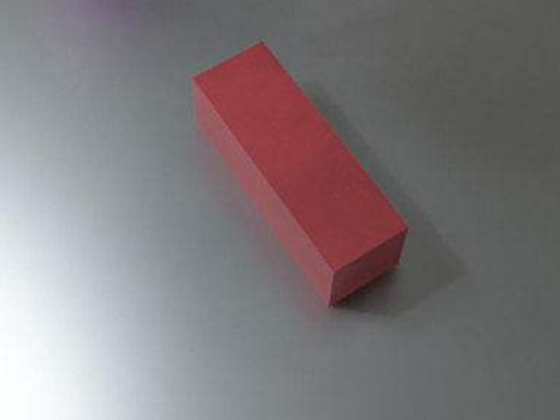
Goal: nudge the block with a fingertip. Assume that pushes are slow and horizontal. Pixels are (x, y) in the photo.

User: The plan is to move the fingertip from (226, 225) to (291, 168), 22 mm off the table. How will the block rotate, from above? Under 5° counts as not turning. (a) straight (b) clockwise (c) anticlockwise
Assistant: a
